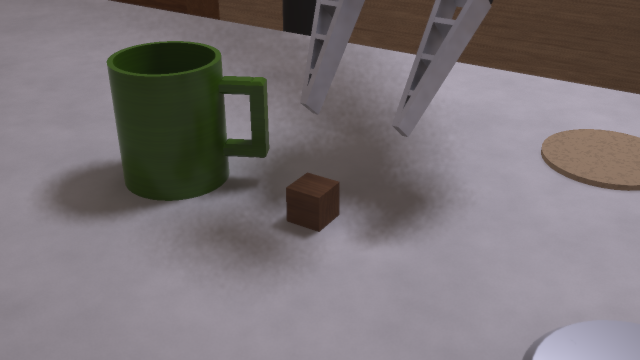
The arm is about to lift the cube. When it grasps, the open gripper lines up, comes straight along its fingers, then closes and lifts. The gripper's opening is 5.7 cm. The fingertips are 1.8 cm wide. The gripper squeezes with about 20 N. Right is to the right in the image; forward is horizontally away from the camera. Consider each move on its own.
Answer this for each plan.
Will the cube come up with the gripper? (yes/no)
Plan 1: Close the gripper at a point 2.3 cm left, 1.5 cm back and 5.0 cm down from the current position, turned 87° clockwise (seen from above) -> yes
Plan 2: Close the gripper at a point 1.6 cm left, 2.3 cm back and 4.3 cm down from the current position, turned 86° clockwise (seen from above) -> yes
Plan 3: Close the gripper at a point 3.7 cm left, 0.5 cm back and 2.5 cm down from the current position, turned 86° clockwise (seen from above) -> no
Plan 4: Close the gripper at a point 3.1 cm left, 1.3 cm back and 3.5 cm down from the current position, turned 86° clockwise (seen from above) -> yes
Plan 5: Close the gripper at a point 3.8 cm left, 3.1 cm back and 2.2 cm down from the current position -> no
